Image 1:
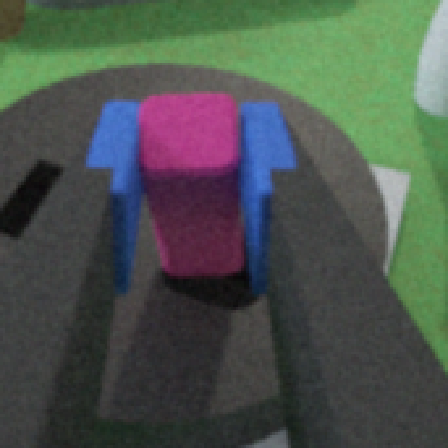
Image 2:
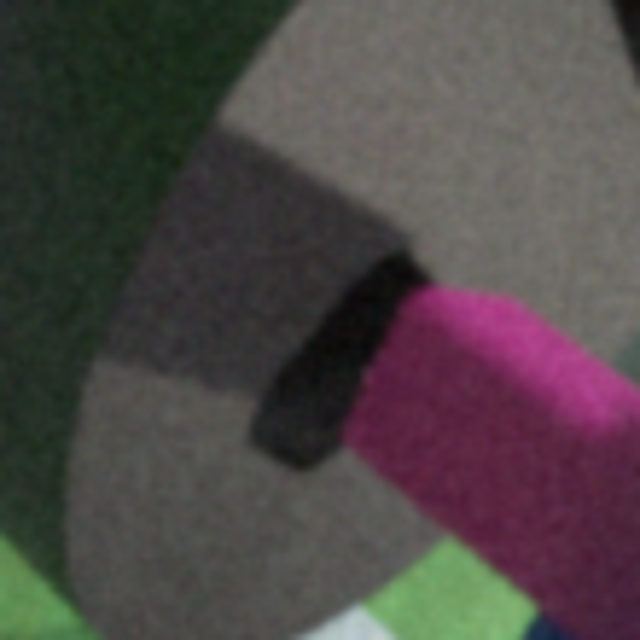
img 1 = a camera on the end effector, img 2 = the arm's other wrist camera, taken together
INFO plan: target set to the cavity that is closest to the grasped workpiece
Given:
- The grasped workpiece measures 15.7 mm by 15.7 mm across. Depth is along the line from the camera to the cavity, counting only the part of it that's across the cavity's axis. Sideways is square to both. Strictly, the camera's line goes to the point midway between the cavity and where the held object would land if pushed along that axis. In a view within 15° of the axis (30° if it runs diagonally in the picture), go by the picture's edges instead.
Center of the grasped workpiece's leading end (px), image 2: (426, 368)
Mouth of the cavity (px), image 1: (220, 262)
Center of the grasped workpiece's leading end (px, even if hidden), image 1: (202, 241)
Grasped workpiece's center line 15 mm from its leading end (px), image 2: (551, 466)
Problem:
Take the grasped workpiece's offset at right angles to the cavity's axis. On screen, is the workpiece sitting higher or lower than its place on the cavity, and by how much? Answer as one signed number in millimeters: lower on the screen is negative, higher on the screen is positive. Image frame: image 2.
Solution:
+3.9 mm
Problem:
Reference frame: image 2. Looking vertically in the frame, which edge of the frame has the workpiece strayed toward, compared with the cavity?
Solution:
The top edge
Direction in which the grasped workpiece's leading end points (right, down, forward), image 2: [-0.74, -0.48, 0.48]
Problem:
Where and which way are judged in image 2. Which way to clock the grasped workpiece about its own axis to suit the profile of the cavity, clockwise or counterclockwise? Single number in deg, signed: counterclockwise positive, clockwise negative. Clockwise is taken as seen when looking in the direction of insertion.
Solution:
-22
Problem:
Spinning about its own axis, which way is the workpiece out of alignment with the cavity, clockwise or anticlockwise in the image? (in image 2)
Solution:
It's out anticlockwise.
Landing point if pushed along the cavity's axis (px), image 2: (380, 330)
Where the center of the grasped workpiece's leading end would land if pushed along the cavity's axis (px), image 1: (202, 257)
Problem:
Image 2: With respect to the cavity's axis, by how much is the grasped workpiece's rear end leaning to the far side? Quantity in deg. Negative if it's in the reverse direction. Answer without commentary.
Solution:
-12
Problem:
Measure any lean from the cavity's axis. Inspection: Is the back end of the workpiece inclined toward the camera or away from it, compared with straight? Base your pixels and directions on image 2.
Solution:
The back end is inclined 12° toward the camera.
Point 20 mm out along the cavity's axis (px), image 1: (223, 200)
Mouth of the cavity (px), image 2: (351, 366)
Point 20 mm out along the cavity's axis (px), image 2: (528, 510)
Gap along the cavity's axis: 0.0055 m
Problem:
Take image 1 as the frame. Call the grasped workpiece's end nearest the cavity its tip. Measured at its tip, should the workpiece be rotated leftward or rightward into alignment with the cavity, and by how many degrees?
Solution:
Leftward, 4°
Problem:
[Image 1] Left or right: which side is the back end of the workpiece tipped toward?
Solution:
Left
